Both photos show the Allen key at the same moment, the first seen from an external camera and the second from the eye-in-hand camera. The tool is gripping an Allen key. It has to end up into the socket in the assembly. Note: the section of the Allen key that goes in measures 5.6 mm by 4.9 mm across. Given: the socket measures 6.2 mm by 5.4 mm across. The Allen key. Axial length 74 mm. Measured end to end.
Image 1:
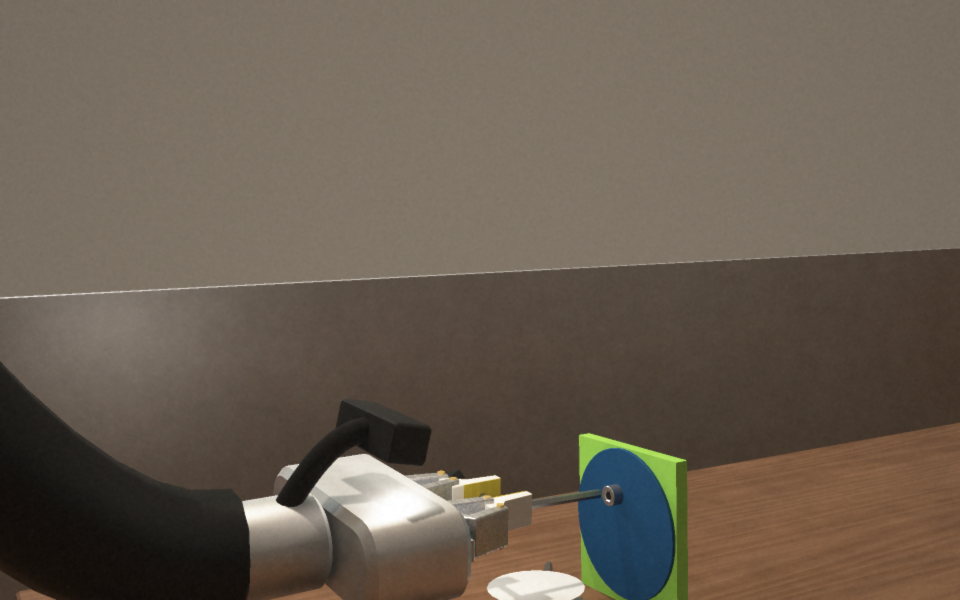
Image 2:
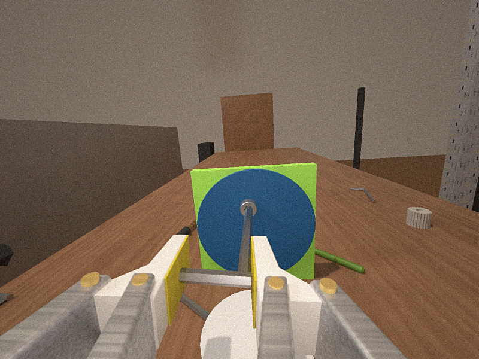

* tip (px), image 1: (599, 493)
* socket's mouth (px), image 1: (607, 496)
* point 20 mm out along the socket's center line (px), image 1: (582, 501)
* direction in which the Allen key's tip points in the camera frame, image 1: [0.88, -0.05, 0.47]
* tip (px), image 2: (249, 209)
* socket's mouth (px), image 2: (248, 210)
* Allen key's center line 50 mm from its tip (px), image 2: (246, 248)
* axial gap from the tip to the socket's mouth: 6.8 mm
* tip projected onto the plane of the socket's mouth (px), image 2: (249, 206)
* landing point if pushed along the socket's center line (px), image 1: (608, 491)
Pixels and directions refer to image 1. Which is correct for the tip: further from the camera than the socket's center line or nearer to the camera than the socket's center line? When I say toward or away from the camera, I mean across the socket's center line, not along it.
nearer
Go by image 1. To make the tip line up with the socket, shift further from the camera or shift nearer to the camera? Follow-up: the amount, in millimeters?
further, 1.4 mm
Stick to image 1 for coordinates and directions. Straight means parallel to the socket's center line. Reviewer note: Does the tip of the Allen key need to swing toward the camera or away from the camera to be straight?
The tip needs to swing 2° away from the camera.
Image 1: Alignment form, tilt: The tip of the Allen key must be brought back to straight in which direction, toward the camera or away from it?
The tip must be brought back 2° away from the camera.
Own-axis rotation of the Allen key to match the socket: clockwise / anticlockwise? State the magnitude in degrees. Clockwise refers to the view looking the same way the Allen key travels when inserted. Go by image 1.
Can't tell exactly from this view: probably between 8 degrees clockwise and 25 degrees anticlockwise. I'd look again from closer, or from another side.
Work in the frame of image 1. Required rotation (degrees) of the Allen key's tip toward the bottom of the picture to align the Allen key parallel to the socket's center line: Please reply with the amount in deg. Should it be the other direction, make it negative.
-1
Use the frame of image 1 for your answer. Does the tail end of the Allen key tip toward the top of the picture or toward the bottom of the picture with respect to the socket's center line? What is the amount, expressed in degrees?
up, 1 degree
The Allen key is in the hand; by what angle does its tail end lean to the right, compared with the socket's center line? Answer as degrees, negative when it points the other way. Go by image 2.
-2
